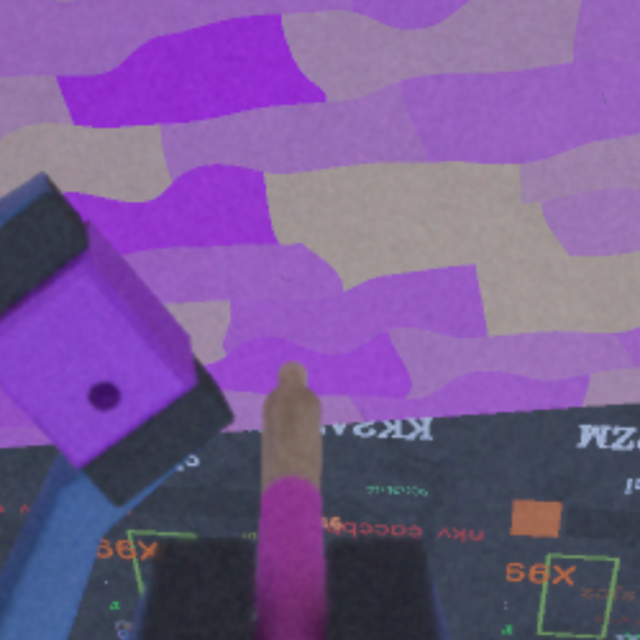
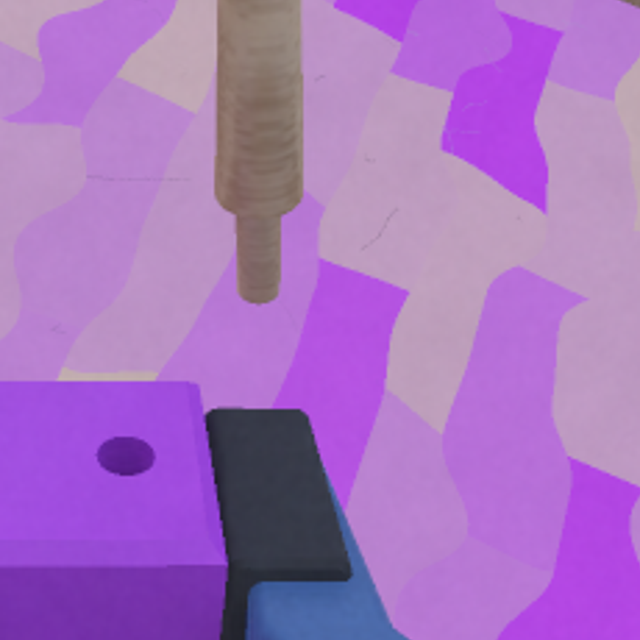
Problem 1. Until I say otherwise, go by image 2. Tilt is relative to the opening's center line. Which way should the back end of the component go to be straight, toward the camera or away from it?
Away from the camera, by 6°.
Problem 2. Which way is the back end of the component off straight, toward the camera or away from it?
Toward the camera, by 6°.
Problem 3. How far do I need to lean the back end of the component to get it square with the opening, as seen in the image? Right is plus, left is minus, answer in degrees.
4°
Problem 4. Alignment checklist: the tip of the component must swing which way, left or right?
left
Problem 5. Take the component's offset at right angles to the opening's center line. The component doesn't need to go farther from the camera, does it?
No, it doesn't.
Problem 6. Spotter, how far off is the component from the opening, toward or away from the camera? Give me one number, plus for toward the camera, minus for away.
-22 mm
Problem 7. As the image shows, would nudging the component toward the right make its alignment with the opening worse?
Yes
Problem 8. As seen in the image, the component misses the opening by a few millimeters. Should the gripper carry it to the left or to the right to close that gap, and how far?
To the left, 9 mm
